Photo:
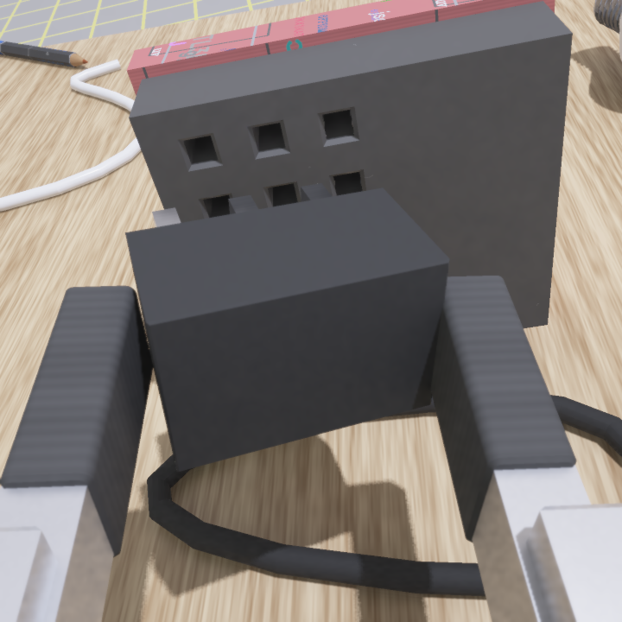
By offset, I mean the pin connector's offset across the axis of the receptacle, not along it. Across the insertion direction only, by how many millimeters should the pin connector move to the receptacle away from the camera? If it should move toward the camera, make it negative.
-5.1 mm

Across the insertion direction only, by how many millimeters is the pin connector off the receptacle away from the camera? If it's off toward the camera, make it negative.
+5.1 mm

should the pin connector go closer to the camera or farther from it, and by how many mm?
closer to the camera, 5.1 mm

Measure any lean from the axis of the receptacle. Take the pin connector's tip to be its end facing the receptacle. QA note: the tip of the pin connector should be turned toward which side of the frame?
Right

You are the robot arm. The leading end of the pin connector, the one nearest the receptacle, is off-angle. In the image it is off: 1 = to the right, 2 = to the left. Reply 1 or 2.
2

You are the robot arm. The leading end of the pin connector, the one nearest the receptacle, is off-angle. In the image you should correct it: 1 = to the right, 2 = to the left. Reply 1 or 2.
1

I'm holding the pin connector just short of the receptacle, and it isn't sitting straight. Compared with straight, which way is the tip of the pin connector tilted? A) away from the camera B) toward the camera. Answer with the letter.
A

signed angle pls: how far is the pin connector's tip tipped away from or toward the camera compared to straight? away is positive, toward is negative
+6°

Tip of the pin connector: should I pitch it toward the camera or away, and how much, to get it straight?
Toward, 6°

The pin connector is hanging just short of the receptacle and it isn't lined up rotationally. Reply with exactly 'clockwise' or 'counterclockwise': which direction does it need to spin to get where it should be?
counterclockwise

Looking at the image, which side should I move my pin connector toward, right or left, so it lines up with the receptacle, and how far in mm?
Right, 5.4 mm
